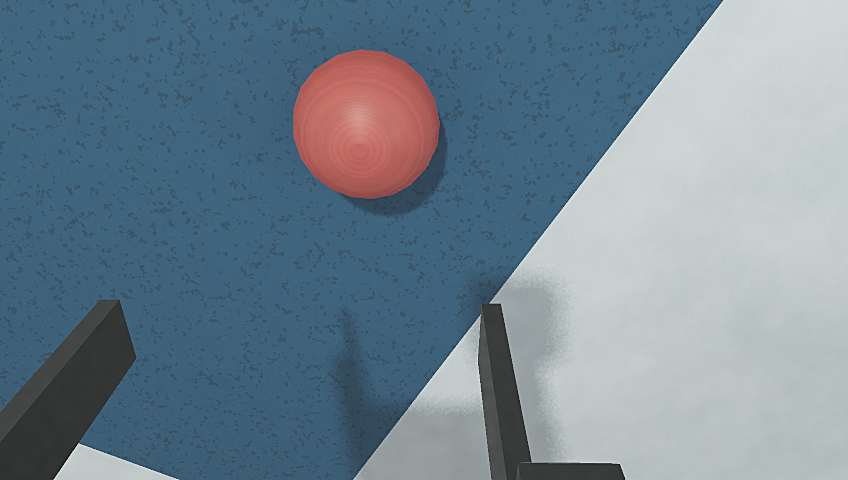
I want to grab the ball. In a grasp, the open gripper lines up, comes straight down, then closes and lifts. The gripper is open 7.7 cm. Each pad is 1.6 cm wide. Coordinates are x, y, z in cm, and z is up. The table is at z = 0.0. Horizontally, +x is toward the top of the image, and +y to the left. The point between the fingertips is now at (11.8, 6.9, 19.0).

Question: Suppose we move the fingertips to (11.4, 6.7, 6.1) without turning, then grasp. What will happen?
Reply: It slips out of the fingers as they lift.
